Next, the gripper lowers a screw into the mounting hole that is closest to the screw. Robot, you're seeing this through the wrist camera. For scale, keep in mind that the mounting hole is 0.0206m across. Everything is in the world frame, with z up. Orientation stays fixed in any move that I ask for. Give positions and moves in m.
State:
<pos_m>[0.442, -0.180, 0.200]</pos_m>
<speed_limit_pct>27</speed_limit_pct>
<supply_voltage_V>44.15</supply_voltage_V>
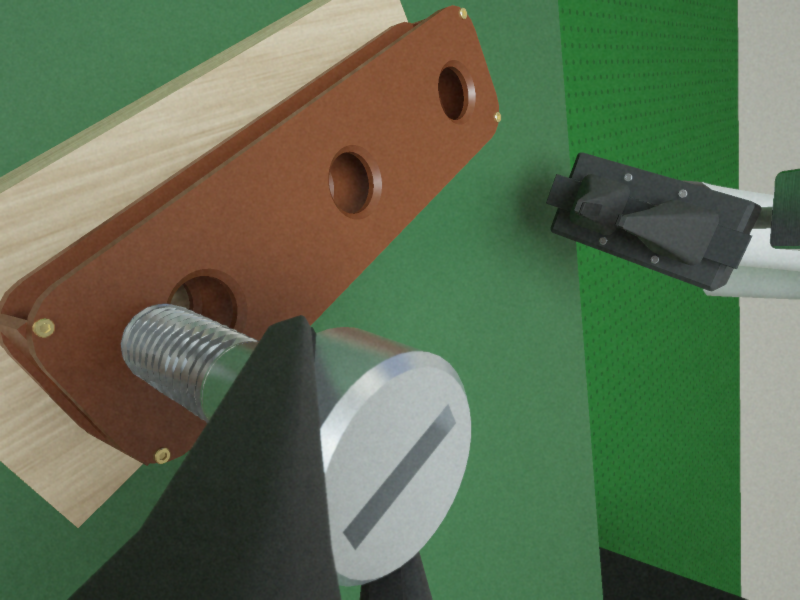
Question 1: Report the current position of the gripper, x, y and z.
[0.442, -0.180, 0.200]
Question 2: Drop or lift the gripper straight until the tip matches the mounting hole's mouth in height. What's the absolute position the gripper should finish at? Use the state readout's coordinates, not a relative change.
[0.442, -0.180, 0.196]
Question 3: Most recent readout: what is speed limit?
27%
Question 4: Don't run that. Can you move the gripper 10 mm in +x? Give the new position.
[0.452, -0.180, 0.200]
